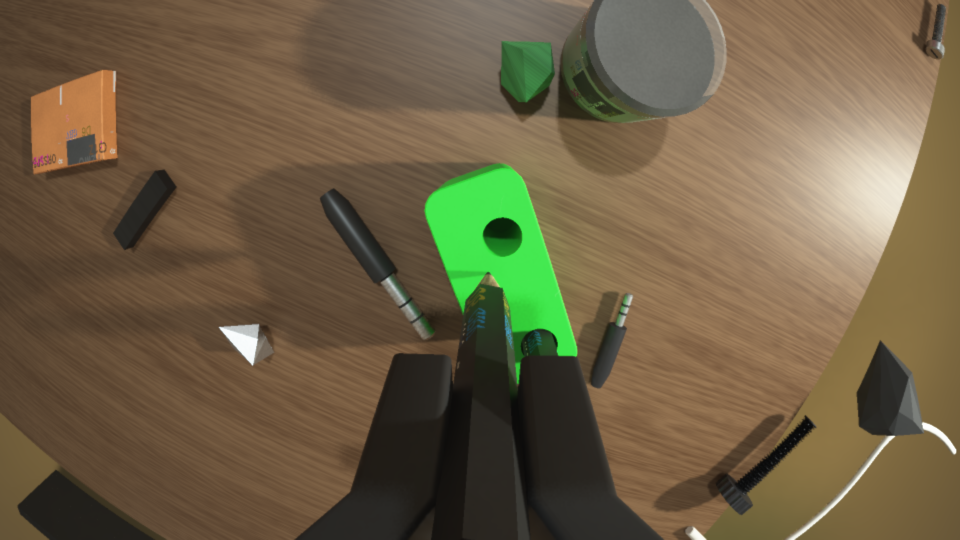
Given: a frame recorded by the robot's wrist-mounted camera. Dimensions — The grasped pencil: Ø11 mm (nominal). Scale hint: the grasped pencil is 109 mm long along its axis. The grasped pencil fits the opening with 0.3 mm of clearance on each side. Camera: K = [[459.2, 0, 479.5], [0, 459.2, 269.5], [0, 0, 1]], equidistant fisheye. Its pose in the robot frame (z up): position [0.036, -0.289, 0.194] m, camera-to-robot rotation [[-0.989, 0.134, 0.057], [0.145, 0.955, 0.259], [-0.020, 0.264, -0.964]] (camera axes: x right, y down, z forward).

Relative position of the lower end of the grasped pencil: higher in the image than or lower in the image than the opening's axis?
Lower
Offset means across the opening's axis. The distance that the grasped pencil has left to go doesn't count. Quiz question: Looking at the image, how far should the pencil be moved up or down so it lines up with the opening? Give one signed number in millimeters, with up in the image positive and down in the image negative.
+10.7 mm
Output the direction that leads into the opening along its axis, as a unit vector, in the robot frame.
[0.00, 0.00, -1.00]
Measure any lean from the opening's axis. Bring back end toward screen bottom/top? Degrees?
Toward screen top, 2.1°
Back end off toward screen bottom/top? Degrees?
Toward screen bottom, 2.1°
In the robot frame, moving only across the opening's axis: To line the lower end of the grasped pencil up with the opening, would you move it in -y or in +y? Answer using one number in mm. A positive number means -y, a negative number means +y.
+10.0
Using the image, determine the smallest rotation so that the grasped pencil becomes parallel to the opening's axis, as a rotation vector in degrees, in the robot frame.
[2, -1, 0]
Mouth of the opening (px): x=502, y=237
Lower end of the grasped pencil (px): x=488, y=273
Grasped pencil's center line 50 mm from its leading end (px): x=486, y=353
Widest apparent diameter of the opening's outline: 40 px
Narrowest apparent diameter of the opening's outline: 39 px
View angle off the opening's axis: 11.3°
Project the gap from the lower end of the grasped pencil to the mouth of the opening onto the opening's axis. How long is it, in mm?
Can't tell exactly from nearly end-on: about 0 to 8 mm. A look from the side would help.
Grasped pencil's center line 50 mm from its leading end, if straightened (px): x=487, y=345
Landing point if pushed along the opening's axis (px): x=488, y=273
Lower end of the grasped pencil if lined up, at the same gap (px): x=502, y=237
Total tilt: 2.1°
